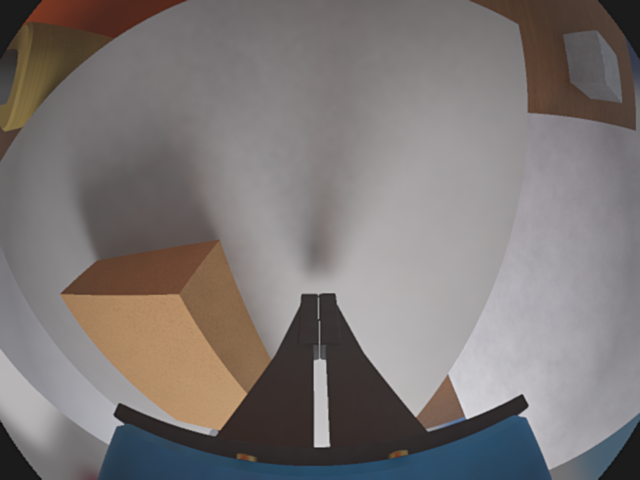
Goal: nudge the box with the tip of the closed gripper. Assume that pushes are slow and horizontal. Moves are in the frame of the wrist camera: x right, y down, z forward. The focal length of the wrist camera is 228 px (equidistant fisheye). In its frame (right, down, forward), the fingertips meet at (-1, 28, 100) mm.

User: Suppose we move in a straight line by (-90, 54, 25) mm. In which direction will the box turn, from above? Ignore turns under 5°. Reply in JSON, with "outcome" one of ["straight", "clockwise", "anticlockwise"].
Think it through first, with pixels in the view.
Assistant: The push goes from (318, 301) to (188, 358).
In the view, it goes mostly left.
The center of mass is at (184, 365). Projected to the push's height, it's at (190, 353).
The push's line passes through the center of mass.
Pushing left, through the center of mass, slides it with almost no turn.
Answer: {"outcome": "straight"}
